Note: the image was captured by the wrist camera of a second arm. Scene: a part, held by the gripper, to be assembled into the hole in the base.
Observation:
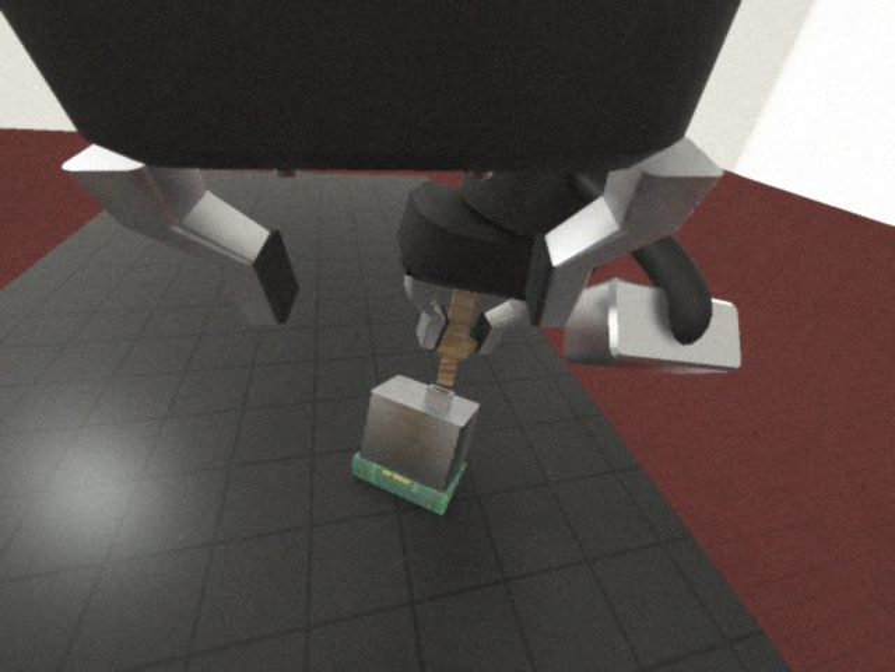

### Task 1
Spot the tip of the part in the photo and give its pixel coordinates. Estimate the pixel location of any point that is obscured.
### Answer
(444, 384)
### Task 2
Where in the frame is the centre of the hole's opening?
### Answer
(441, 390)
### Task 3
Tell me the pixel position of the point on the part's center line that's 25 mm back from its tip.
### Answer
(452, 349)
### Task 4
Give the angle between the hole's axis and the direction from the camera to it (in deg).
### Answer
68
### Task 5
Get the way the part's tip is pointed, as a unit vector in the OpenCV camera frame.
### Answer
[-0.21, 0.95, 0.24]
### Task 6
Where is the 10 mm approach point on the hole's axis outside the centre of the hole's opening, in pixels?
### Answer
(444, 376)
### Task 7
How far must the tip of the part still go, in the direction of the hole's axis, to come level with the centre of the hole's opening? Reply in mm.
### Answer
3.2 mm
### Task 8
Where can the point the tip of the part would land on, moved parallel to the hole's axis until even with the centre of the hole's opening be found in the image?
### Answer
(443, 388)
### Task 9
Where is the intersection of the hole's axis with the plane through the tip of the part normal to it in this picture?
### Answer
(442, 385)
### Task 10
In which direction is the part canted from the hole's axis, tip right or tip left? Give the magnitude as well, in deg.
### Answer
1° right
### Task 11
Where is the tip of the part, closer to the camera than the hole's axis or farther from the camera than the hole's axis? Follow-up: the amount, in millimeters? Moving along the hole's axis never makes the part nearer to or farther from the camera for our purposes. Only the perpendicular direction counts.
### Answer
Unclear from this view: somewhere between 4.0 mm closer and 7.0 mm farther. A closer look or another angle would help.
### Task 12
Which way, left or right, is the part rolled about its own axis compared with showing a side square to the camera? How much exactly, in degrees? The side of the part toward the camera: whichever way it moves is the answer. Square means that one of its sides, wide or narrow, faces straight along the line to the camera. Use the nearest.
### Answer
Unclear from this view: somewhere between 31° left and 10° right. A closer look or another angle would help.
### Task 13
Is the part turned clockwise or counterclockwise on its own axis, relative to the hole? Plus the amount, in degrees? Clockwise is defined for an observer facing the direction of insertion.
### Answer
Can't tell exactly from this view: probably between 4° clockwise and 37° counterclockwise. I'd look again from closer, or from another side.
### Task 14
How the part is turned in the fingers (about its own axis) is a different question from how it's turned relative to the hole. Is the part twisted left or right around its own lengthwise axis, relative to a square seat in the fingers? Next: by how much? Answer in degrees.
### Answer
Hard to tell from this view: probably between 35° left and 5° right. A closer look or another angle would help.
